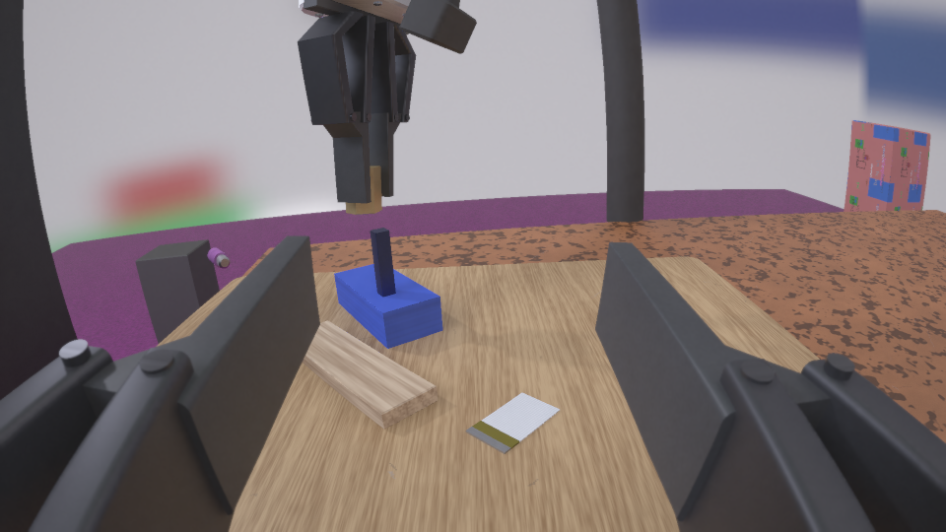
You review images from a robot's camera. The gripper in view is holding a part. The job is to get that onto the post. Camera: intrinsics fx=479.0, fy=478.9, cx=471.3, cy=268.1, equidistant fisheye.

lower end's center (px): [364, 211]
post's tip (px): [379, 230]
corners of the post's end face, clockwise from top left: [369, 230], [383, 227], [389, 230], [375, 233]
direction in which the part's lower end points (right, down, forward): [0.00, 0.96, 0.29]
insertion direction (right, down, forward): [0.05, 0.94, 0.34]
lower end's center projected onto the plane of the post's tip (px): [366, 229]

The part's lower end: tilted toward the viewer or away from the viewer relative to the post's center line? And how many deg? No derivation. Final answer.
2° toward

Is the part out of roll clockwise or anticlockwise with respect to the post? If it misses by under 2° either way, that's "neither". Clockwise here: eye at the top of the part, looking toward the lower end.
anticlockwise

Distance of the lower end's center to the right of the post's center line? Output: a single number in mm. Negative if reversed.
-8.3

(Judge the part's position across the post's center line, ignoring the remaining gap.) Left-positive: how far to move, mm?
-8.3 mm

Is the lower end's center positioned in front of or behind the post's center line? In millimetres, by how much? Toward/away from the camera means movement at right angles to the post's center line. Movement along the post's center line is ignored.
Can't tell exactly from this view: probably between 2.0 mm behind and 13.0 mm behind. A closer look or another angle would help.
